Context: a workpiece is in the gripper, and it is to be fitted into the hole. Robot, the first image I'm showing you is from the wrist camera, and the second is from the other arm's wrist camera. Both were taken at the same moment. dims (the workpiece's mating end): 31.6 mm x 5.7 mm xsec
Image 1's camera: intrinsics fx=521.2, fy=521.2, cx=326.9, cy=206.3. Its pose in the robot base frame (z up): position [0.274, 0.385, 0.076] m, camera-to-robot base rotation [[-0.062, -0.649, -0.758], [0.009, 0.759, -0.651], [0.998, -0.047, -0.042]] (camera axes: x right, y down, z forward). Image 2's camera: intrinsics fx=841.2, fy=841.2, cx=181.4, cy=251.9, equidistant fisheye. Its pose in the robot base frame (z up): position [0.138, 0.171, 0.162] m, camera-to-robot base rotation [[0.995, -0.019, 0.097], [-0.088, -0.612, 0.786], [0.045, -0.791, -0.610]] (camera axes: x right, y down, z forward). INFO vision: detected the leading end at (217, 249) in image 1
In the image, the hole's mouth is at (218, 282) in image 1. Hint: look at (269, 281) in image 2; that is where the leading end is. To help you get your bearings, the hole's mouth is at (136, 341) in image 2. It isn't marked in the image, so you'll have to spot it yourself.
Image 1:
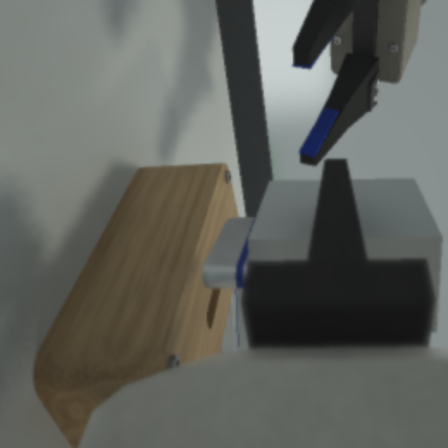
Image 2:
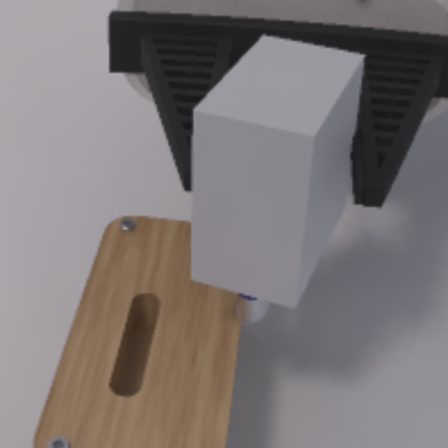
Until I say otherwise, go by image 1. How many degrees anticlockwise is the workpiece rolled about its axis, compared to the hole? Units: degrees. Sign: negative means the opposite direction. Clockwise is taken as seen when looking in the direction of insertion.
-16
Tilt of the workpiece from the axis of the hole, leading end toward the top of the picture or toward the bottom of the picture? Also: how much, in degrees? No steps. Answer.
up, 2°
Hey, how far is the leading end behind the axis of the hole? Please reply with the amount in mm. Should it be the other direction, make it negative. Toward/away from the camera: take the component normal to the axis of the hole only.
-30.3
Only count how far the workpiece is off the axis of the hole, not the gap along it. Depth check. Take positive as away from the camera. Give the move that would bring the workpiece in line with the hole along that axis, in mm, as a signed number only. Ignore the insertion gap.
+30.3
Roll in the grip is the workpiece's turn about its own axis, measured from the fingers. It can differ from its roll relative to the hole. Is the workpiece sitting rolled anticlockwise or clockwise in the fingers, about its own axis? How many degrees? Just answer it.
clockwise, 16°
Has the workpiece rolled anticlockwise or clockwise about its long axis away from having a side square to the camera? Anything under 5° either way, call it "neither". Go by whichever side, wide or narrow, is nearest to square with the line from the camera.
anticlockwise
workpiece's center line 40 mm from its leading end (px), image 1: (385, 247)
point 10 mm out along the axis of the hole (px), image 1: (252, 281)
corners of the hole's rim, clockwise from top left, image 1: (225, 238), (228, 254), (210, 333), (205, 316)
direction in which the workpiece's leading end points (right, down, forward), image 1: [-1.00, 0.02, 0.02]
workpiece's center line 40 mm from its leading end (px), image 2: (282, 121)
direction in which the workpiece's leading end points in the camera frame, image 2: [-0.01, 0.79, 0.61]
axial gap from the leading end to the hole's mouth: 7.8 mm
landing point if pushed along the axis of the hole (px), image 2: (265, 307)
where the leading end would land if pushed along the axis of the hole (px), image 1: (185, 251)
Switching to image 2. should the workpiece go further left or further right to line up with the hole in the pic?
further left
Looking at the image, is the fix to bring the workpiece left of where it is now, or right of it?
The fix is to bring it left.
